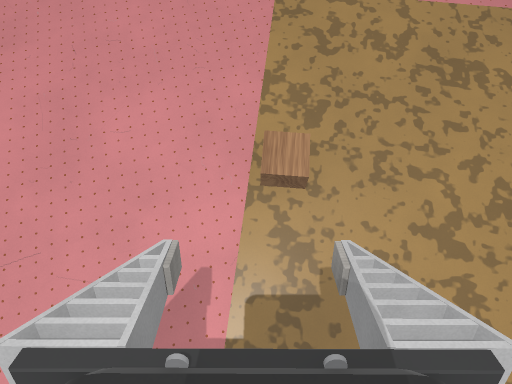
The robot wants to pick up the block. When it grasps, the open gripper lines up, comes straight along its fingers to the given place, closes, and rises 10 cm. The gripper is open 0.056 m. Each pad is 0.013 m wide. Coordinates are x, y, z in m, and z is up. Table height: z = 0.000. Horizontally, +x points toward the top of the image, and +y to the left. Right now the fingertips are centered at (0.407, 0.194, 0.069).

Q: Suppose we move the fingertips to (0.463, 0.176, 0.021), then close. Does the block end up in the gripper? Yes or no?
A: No
